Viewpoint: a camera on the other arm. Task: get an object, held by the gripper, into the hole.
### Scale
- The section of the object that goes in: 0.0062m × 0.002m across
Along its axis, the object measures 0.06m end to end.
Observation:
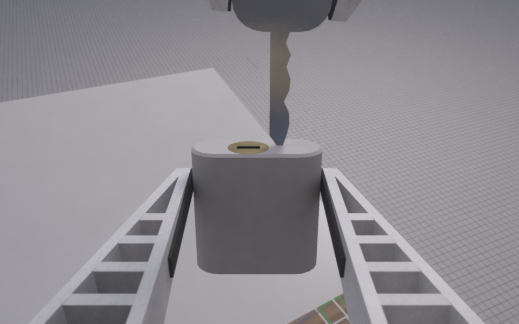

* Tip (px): (279, 144)
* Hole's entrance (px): (248, 147)
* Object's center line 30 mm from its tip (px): (281, 40)
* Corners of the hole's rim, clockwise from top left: (237, 146), (259, 146), (260, 148), (236, 148)
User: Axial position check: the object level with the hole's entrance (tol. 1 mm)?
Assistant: Yes
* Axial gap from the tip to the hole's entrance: 0.3 mm
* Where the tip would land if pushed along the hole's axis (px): (279, 145)
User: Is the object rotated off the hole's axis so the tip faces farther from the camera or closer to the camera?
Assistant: Closer
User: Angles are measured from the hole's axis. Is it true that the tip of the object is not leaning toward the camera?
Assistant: No
